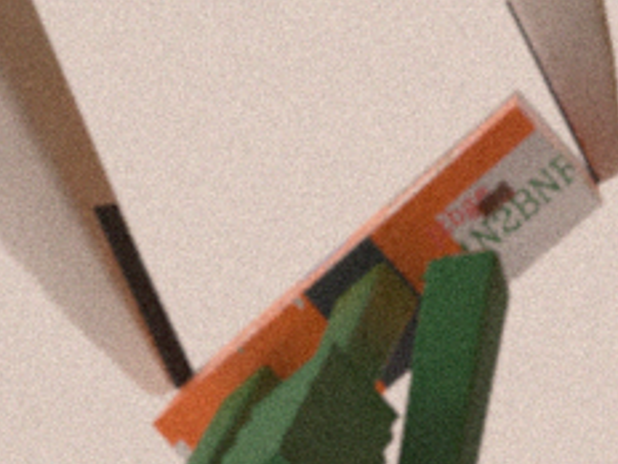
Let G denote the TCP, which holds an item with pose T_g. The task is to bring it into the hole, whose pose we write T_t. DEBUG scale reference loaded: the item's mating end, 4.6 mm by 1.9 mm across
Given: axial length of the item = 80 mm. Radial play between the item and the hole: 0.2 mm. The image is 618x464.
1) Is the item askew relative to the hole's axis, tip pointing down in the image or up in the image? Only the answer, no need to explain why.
up

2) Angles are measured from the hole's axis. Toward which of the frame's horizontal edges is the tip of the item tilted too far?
Toward the top edge
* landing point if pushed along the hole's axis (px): [476, 238]

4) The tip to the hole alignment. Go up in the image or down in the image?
up

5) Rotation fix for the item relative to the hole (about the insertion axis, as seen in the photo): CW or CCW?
CCW

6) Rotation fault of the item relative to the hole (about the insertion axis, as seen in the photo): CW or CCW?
CW

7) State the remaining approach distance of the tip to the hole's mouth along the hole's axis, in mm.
Can't tell exactly from nearly end-on: roughly 4 to 23 mm. A look from the side would settle it.
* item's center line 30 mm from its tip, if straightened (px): [460, 319]

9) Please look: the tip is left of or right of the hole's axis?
left
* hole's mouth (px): [494, 200]
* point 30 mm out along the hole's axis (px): [488, 246]
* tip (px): [473, 257]
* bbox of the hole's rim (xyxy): [473, 179, 516, 220]
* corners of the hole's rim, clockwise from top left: [473, 206], [504, 179], [516, 193], [485, 220]
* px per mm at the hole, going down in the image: 8.3

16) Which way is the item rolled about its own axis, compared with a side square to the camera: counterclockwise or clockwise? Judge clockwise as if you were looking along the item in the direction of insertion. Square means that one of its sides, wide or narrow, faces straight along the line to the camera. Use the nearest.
counterclockwise
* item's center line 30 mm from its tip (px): [443, 424]

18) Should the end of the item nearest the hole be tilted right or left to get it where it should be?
left

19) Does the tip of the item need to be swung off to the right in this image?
No.
